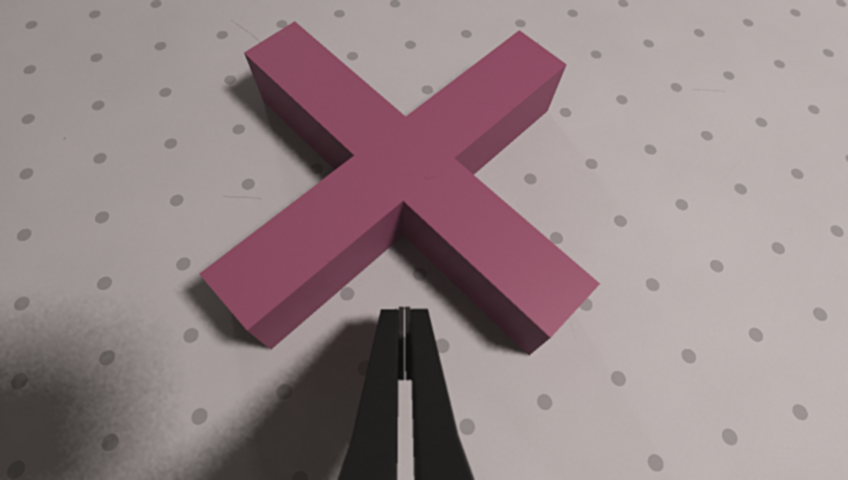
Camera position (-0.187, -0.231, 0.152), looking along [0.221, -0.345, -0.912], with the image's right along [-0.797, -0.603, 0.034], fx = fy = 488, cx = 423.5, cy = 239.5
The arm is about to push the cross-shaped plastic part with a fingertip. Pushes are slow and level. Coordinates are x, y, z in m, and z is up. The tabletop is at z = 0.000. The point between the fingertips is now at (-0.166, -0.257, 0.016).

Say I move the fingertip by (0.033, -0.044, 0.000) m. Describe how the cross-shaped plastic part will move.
It slides along with almost no turn.

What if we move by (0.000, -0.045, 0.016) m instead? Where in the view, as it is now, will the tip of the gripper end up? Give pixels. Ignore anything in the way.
(502, 189)
